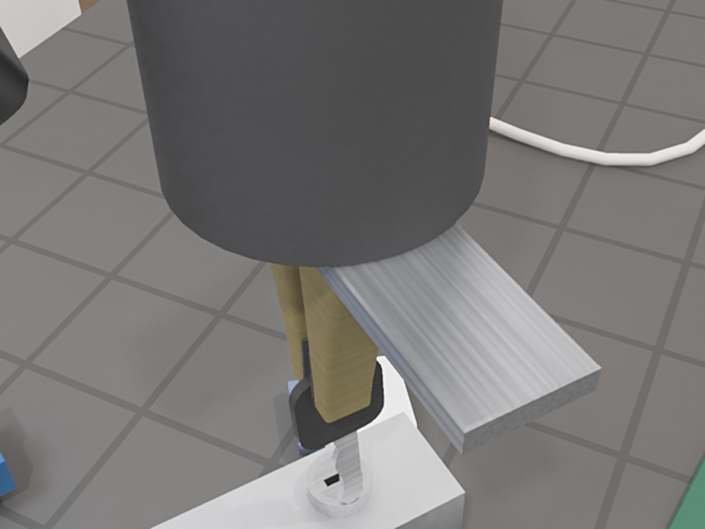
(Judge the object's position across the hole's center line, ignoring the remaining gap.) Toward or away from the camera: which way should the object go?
Away from the camera
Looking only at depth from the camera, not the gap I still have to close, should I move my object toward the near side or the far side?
Toward the far side.
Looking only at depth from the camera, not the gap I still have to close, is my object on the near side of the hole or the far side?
It's on the near side.
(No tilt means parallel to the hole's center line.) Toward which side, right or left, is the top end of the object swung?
left
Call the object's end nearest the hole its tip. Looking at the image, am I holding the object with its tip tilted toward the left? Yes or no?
No
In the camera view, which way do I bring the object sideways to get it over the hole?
To the left
